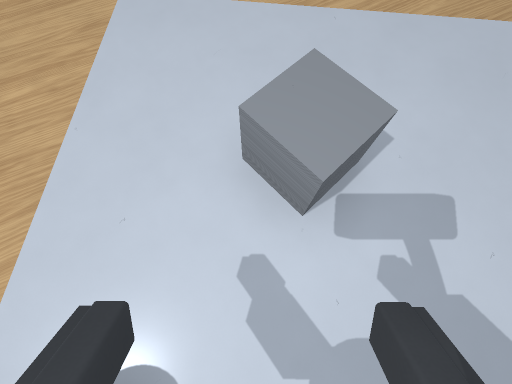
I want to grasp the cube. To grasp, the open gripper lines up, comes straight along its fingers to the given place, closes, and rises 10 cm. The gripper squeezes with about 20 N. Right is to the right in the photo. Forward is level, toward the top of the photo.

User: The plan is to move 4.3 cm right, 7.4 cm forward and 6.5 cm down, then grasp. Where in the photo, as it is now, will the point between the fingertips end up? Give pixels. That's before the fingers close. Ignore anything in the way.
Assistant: (322, 181)

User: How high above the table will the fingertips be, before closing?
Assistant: 3.3 cm

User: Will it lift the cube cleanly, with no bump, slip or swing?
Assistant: No.
